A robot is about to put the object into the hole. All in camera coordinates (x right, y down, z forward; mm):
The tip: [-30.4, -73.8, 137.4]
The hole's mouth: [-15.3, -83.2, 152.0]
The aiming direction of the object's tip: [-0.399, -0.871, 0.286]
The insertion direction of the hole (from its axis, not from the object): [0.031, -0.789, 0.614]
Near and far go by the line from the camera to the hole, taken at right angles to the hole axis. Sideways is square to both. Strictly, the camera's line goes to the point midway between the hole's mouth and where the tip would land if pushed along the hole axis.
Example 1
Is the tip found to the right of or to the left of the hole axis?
left

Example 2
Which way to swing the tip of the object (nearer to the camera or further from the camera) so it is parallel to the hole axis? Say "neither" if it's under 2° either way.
further

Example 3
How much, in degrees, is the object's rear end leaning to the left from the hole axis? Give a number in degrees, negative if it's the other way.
-31
